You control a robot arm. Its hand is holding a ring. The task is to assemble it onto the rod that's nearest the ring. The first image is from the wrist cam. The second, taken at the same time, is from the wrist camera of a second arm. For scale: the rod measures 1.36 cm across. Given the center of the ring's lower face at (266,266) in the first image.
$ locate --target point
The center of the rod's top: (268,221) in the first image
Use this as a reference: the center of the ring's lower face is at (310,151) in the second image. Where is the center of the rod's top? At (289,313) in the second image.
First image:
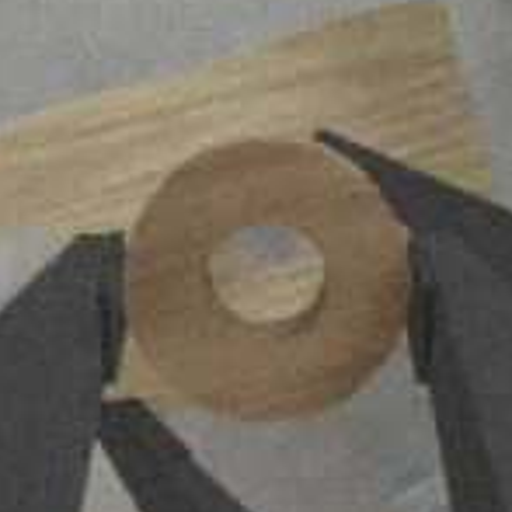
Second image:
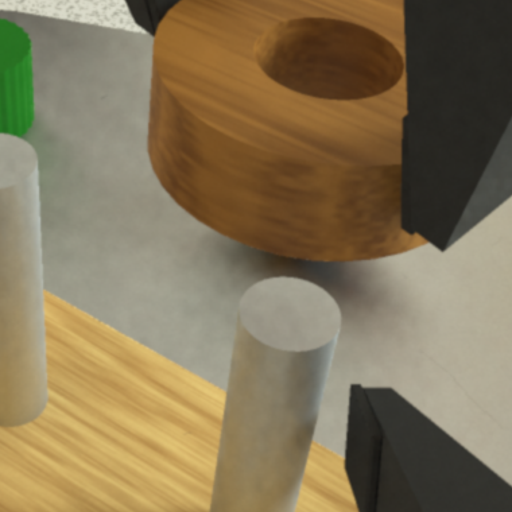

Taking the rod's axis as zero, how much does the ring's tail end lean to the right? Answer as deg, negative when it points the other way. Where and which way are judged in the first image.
-0.1
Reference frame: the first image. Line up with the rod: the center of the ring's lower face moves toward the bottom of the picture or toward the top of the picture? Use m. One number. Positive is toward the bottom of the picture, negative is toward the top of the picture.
-0.0017
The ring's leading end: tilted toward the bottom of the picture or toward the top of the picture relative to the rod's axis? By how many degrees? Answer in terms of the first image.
down, 0.8°
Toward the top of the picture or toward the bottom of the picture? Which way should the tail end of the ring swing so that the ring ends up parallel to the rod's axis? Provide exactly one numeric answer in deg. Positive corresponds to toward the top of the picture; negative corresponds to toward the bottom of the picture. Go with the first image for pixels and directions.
-0.8
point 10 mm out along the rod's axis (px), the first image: (268,232)
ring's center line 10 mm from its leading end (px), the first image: (266,281)
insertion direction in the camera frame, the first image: [0.00, -0.09, 1.00]
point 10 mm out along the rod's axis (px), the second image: (300,258)
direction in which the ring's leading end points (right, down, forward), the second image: [-0.05, 0.71, 0.71]
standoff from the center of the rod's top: 0.0275 m
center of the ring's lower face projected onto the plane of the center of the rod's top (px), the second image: (279,317)
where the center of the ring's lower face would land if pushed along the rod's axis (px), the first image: (267,231)
